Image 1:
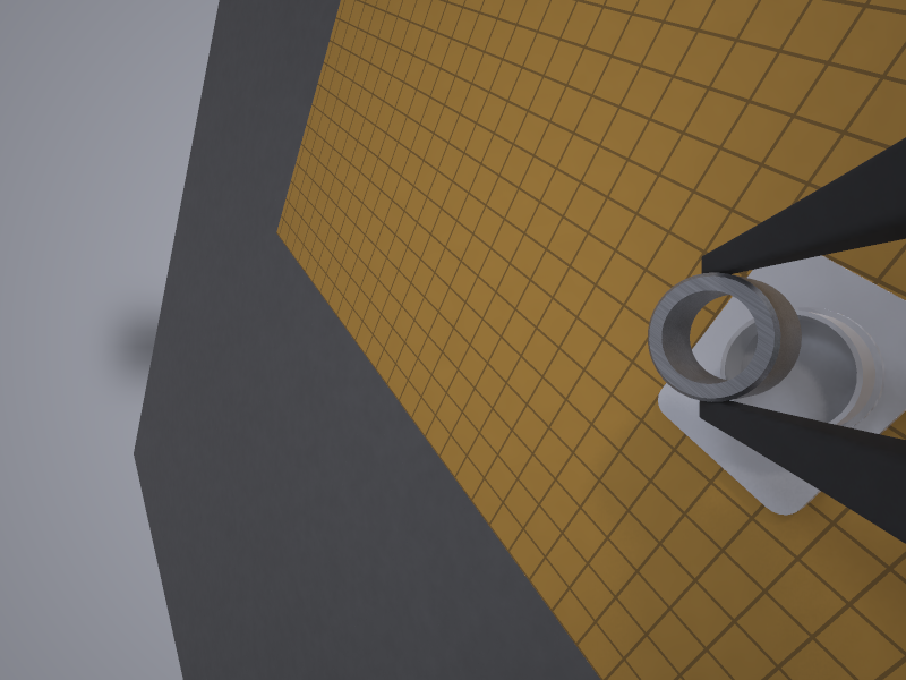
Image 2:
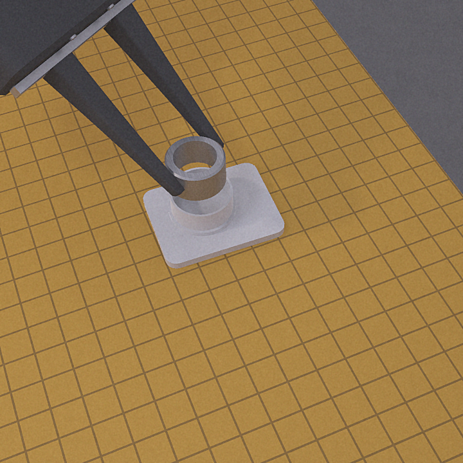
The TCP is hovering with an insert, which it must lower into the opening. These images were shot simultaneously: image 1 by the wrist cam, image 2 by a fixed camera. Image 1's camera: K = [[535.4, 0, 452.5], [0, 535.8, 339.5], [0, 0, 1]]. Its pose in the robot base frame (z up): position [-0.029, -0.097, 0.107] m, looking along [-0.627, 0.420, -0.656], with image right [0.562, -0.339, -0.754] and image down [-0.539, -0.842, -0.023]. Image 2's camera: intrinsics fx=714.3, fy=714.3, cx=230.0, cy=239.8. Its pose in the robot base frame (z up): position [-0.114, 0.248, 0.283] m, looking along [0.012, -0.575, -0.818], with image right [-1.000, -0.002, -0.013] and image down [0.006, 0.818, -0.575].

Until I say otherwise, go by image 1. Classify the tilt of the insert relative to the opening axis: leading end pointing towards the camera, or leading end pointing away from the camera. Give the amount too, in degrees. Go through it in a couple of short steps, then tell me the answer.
If it were straight, the insert would be seen about 21° from end-on
It's seen about 20° from end-on
Its back end leans 21 - 20 = 1° towards the camera, so its leading end points away from the camera
So: Away, 1°
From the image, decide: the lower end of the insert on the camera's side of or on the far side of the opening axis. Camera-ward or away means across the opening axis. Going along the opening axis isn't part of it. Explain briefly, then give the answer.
Image 1: leading end at [732, 337], opening at [785, 372]
Image 2: leading end at [196, 178], opening at [201, 191]
Let g be the gap along the axis, d the offset away from image 1's camera, and s the offset downward in image 1
s ≈ -11.7 mm
In image 1 it looks 13.5 mm out along the axis: 0.3 g + 0.95 d + 0.08 s = 13.5
In image 2 it looks 8.7 mm out along the axis: 0.63 g - 0.46 d + 0.62 s = 8.7
Solving: g = 29.6 mm, d = 5.8 mm
So: Far side
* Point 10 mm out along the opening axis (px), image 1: [775, 373]
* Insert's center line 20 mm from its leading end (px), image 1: [706, 337]
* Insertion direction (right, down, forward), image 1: [0.75, 0.02, 0.66]
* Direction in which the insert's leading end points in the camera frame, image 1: [0.74, 0.00, 0.67]
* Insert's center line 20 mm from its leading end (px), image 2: [194, 156]
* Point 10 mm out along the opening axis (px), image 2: [200, 182]
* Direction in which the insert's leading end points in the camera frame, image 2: [0.02, 0.60, 0.80]
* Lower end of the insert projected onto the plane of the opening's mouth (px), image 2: [198, 205]
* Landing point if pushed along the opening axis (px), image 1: [766, 339]
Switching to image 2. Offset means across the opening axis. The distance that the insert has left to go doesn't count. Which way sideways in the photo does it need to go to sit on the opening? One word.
right
